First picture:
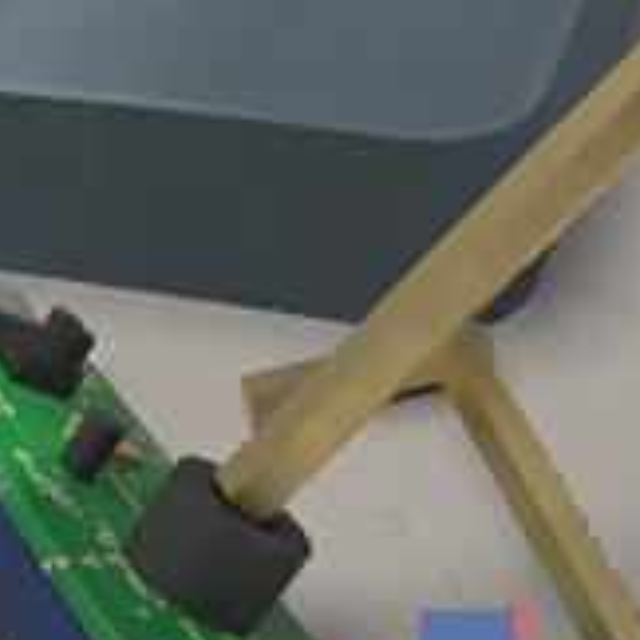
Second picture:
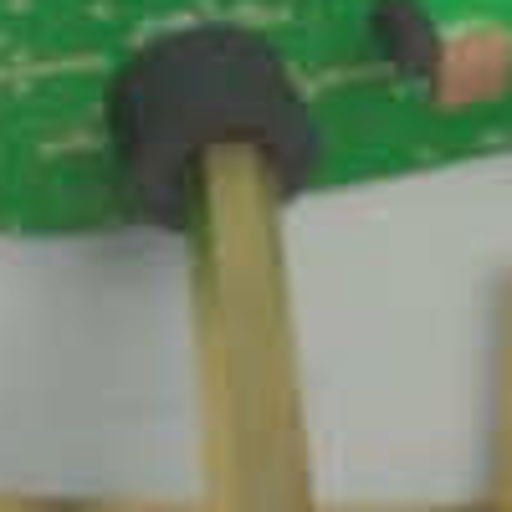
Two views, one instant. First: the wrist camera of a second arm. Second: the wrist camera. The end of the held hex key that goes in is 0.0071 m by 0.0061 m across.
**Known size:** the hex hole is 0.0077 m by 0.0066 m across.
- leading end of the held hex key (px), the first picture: [241, 497]
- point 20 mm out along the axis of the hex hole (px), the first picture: [369, 333]
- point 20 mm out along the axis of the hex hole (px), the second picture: [301, 347]
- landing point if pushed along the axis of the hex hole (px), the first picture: [237, 503]
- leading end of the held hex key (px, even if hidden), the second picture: [228, 165]
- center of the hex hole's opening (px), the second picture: [226, 170]
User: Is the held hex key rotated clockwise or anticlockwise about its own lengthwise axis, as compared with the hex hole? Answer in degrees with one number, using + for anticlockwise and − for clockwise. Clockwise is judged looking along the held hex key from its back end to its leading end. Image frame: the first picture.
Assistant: 0
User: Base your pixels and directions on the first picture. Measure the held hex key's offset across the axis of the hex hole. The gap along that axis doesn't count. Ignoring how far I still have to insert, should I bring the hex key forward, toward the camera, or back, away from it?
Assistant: I should bring it back.
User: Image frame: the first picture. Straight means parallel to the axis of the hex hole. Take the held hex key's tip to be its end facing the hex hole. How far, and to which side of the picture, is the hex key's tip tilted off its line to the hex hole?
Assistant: 8° to the left
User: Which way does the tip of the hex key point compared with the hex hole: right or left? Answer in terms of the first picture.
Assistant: Left
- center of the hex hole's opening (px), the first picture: [245, 506]
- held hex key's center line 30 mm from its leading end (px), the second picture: [255, 455]
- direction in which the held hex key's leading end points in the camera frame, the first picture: [-0.67, 0.63, 0.40]
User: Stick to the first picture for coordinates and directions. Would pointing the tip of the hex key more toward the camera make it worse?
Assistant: No
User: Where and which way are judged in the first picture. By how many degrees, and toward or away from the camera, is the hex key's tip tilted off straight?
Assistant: 8 degrees, away from the camera.
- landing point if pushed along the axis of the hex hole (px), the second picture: [225, 159]
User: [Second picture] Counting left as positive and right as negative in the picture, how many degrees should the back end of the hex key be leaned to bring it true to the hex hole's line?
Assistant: -11°
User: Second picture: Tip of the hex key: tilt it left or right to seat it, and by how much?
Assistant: Left by 11°
